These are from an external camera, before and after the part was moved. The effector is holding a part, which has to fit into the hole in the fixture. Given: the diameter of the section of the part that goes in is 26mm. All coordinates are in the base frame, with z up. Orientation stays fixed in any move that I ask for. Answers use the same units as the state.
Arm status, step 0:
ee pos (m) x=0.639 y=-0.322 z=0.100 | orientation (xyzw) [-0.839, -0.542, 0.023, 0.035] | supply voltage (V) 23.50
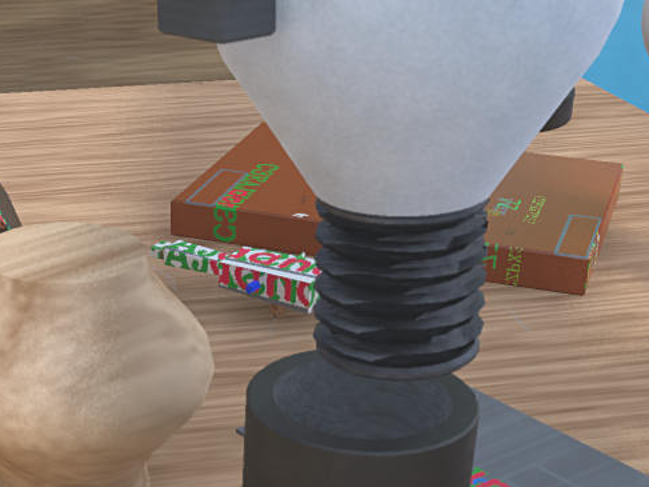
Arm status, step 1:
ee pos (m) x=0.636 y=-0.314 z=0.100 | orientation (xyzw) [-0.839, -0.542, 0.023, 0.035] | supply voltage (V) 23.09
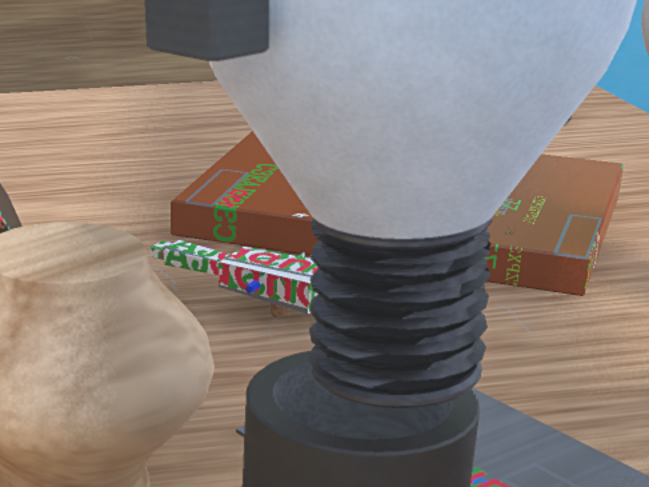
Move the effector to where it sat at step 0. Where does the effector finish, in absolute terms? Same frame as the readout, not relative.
x=0.639 y=-0.322 z=0.100

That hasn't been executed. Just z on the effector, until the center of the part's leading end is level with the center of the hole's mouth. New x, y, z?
x=0.636 y=-0.314 z=0.094
